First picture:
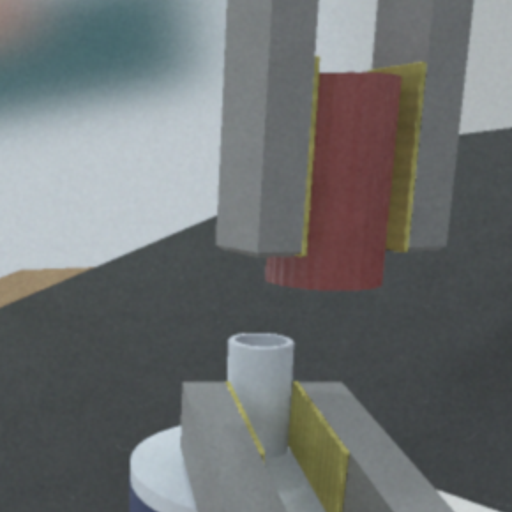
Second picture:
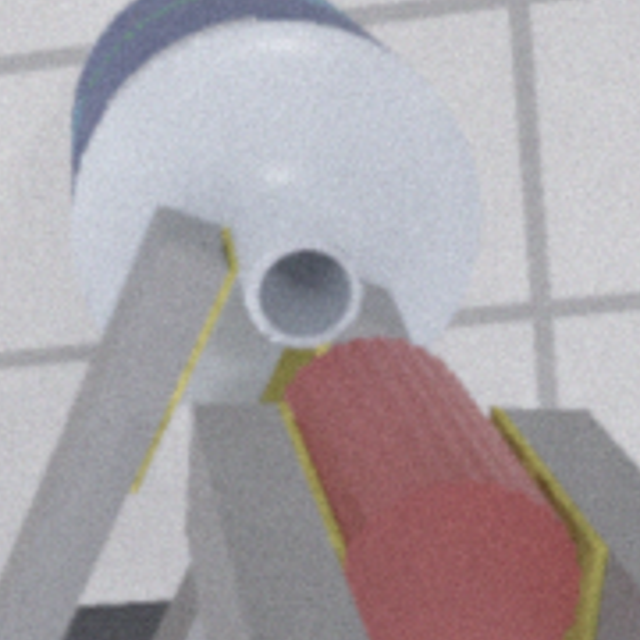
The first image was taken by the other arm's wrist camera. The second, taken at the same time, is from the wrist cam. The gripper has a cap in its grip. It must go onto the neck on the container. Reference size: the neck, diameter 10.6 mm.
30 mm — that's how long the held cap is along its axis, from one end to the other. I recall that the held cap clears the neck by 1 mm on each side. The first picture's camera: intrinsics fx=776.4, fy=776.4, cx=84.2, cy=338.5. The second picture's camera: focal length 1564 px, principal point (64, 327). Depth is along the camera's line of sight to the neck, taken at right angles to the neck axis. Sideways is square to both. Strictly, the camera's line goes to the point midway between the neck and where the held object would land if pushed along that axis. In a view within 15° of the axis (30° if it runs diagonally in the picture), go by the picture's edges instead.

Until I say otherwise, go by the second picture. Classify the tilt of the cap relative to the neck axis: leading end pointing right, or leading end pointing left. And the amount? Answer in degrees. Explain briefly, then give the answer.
Leading end at (371, 429)
20 mm back along its center line: (423, 530)
If it were straight, that would be at (419, 531)
The difference has a component of 4.3 px right
At about 13.48 px/mm, that's 4.3 / 13.48 = 0.3 mm
Its tail end leans asin(0.3 / 20) = 1° that way, so its leading end points left
Answer: 1° left
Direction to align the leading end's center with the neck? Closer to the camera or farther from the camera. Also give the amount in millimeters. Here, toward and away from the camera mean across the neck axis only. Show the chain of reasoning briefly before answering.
The second picture: leading end at (371, 429), neck at (305, 294)
The first picture: leading end at (322, 281), neck at (261, 340)
Let g be the gap along the axis, d the offset away from the second picture's camera, and s the offset to the right in the second picture
s ≈ 0.3 mm
In the second picture it looks 13.1 mm out along the axis: 0.33 g + 0.94 d = 13.1
In the first picture it looks 9.6 mm out along the axis: 0.97 g - 0.12 d + 0.2 s = 9.6
Solving: g = 11.1 mm, d = 10.0 mm
Answer: 10.0 mm closer
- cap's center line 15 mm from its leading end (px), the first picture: (330, 182)
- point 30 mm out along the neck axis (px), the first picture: (269, 155)
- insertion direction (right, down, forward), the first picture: [0.01, 0.97, 0.24]
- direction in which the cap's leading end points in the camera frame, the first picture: [-0.01, 0.97, 0.23]
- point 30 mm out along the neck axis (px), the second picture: (362, 416)
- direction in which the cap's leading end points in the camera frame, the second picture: [-0.01, -0.32, 0.95]
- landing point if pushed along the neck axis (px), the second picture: (350, 384)
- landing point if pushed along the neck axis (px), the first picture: (317, 349)
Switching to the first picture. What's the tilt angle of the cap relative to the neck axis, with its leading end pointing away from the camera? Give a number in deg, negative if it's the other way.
-1
